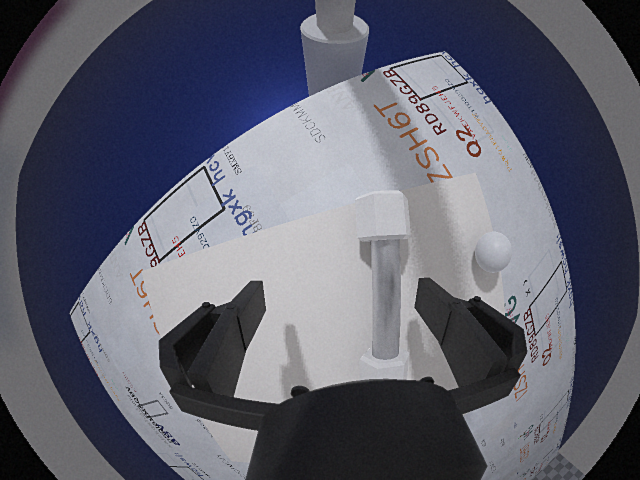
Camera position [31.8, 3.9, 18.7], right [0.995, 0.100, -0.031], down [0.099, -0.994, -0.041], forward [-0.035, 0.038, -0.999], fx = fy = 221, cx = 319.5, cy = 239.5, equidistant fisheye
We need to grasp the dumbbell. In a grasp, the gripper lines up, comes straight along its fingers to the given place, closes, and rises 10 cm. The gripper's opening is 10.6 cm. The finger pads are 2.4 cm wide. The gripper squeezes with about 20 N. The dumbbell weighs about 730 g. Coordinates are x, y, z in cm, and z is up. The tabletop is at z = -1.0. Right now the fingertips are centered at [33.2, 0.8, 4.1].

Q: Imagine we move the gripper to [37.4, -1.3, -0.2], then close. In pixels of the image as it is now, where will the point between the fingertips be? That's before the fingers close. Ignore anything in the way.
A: [382, 312]

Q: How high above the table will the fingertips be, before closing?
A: 0.8 cm

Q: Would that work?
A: Yes
